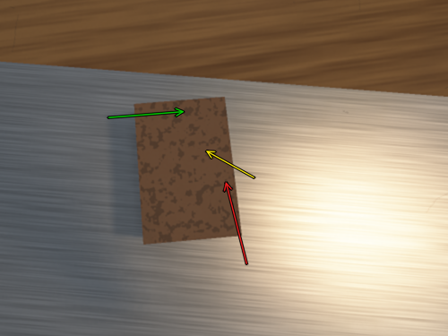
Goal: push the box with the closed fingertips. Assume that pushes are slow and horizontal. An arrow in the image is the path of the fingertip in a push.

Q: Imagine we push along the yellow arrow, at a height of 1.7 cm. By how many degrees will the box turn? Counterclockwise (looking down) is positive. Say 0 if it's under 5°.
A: 22
